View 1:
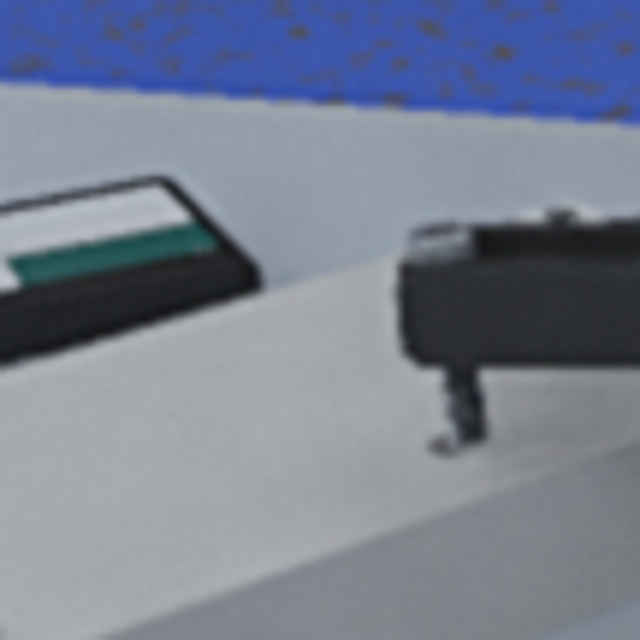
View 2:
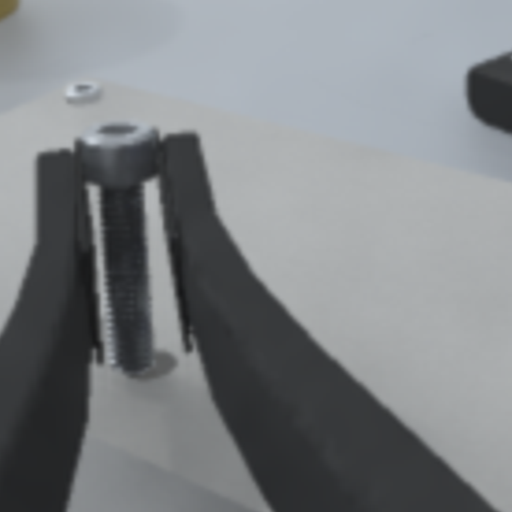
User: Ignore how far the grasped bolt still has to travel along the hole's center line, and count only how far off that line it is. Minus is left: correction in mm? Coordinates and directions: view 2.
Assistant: 1.4 mm
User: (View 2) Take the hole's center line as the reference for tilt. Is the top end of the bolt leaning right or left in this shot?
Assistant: Right.
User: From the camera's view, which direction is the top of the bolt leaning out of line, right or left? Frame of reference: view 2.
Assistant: Right
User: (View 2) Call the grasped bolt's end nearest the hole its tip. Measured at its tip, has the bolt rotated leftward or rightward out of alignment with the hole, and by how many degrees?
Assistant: Leftward, 4°
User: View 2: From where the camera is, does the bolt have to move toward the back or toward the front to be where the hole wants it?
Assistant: back
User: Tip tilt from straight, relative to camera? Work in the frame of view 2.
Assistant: 5° toward the camera.
